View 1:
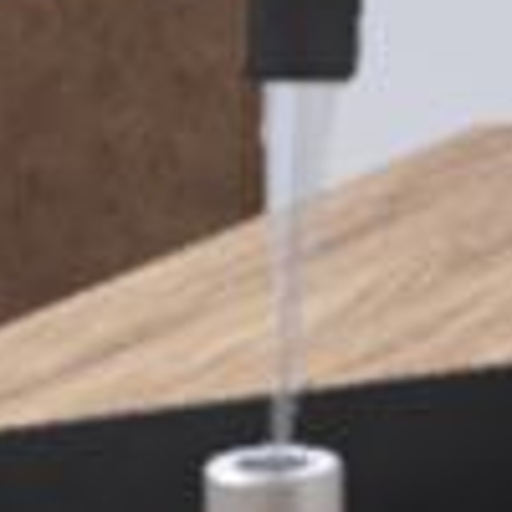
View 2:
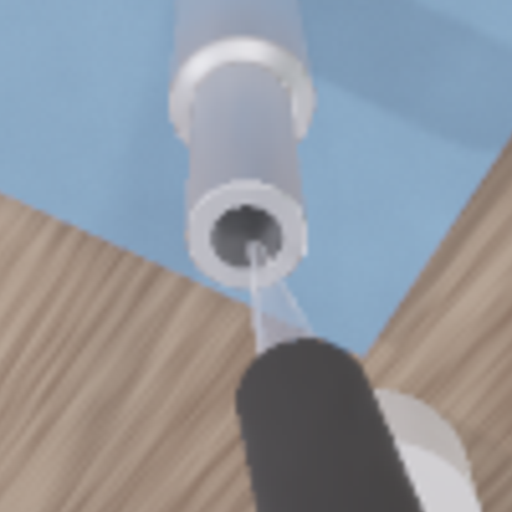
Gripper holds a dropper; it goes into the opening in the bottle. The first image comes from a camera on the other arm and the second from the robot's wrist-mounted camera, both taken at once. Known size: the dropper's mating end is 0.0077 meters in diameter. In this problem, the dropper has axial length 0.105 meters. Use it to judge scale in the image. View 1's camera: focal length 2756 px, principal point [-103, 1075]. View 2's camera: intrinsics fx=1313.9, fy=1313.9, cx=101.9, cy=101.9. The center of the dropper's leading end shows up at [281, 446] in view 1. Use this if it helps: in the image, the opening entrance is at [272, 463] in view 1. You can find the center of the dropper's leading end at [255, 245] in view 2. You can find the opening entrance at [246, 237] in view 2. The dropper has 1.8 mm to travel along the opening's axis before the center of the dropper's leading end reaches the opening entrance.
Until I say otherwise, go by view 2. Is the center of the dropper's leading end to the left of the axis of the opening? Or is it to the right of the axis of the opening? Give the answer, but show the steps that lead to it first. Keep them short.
Tip at [255, 245], opening at [246, 237]
Gap along the axis ≈ 1.8 mm
Pushed straight in, it lands at [254, 238]
Its miss has a component of 8.3 px to the right
Scale that way ≈ 8.34 px/mm
Offset = 8.3 / 8.34 = 1.0 mm
Answer: Right
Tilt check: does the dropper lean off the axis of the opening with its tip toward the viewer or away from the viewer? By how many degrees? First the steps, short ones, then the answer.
If it were straight, the dropper would be seen about 29° from end-on
It's seen about 22° from end-on
Its back end leans 29 - 22 = 7° toward the viewer, so its tip points away from the viewer
Answer: Away, 7 deg
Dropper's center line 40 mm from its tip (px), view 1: [300, 61]
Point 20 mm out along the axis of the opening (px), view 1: [270, 279]
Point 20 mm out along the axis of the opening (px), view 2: [250, 328]
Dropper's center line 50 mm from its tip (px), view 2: [323, 465]
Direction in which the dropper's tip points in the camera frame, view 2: [0.00, -0.26, 0.97]
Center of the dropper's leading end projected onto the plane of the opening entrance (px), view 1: [281, 462]
